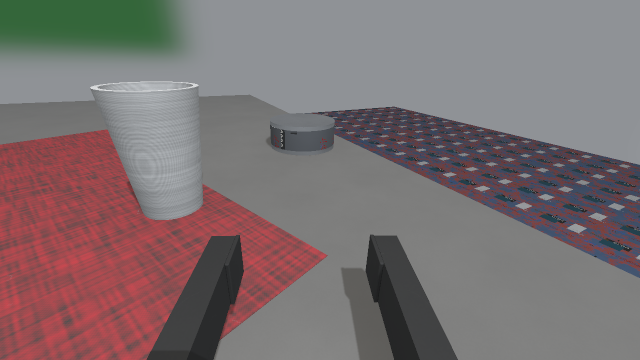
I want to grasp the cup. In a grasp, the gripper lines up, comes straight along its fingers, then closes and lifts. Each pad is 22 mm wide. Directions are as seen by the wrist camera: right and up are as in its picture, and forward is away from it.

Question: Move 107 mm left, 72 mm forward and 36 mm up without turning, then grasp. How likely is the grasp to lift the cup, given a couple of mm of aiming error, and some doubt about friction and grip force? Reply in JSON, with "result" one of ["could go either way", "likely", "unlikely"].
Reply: {"result": "likely"}
